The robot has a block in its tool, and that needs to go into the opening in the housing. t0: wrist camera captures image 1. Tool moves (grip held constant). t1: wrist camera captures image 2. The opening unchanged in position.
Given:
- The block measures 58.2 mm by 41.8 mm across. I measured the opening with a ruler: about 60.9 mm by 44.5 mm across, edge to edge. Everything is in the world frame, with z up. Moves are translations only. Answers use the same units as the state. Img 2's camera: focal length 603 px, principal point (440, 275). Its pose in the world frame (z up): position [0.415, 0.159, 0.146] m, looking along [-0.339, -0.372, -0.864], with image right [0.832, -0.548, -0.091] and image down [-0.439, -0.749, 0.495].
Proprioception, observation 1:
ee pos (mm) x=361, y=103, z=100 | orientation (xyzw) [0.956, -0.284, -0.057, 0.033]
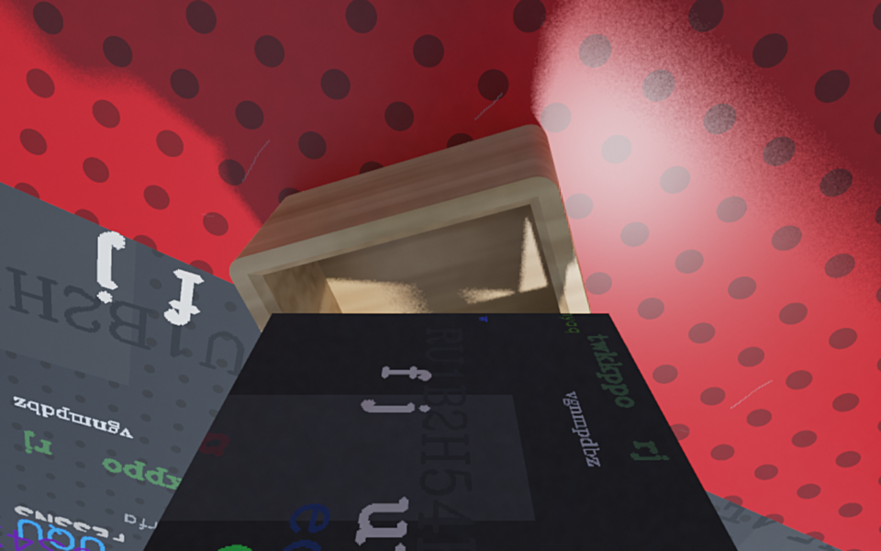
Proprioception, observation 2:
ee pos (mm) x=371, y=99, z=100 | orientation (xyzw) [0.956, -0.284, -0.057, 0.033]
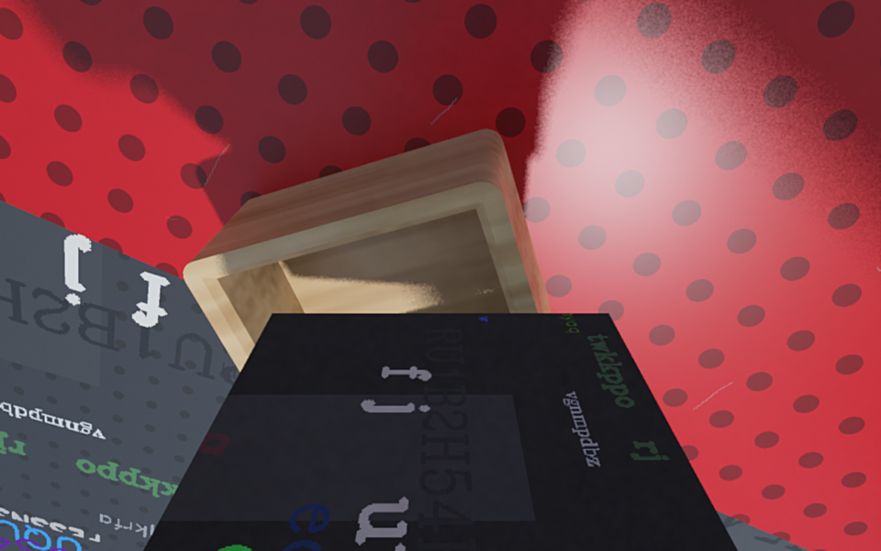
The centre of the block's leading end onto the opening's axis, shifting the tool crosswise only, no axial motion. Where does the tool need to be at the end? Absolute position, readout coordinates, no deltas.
x=356, y=107, z=100

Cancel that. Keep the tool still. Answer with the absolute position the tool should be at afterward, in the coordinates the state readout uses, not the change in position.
x=371, y=99, z=100

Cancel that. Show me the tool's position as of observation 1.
x=361, y=103, z=100

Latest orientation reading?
[0.956, -0.284, -0.057, 0.033]

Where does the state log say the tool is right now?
x=371, y=99, z=100
